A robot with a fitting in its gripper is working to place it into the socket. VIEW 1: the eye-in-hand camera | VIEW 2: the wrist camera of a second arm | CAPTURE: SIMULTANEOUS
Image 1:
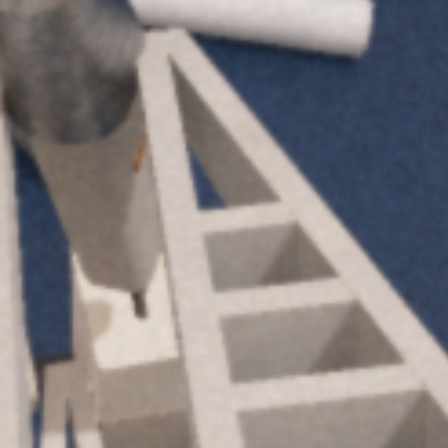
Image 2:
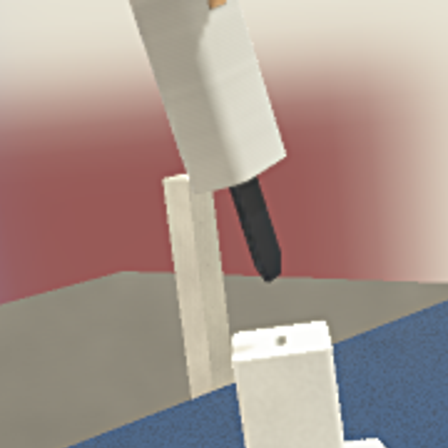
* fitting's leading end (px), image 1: (146, 281)
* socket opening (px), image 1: (137, 296)
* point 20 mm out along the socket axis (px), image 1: (140, 196)
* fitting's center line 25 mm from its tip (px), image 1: (108, 168)
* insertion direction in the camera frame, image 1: [0.01, 0.50, 0.87]
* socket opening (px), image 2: (280, 340)
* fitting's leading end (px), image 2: (273, 277)
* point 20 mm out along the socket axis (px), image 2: (255, 162)
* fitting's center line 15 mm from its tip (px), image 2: (231, 145)
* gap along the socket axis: 7.6 mm
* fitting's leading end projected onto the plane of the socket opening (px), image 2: (283, 344)
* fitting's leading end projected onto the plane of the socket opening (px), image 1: (145, 316)

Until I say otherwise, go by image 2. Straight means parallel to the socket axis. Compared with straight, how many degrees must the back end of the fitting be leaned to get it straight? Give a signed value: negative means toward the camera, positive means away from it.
+3°

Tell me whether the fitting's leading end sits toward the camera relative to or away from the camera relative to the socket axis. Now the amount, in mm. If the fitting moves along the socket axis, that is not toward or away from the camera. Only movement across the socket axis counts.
2.5 mm toward

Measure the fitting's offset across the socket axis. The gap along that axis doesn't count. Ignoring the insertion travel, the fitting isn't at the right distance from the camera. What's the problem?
It's too close to the camera.

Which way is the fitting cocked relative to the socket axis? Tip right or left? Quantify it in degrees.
10° right

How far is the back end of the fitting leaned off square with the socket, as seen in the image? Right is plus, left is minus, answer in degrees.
-10°

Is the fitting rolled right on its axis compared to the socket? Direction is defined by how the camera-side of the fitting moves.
no

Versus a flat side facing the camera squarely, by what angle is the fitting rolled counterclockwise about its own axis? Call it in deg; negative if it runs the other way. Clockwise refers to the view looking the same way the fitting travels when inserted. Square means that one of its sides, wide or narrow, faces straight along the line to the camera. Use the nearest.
-31

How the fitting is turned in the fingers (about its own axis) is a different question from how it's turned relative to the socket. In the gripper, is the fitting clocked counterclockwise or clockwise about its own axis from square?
clockwise

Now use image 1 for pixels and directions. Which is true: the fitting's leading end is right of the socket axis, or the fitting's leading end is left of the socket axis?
right

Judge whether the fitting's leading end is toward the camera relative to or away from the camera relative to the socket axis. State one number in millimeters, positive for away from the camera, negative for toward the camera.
-2.4

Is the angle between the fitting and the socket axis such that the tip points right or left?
right

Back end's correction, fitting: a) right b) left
a
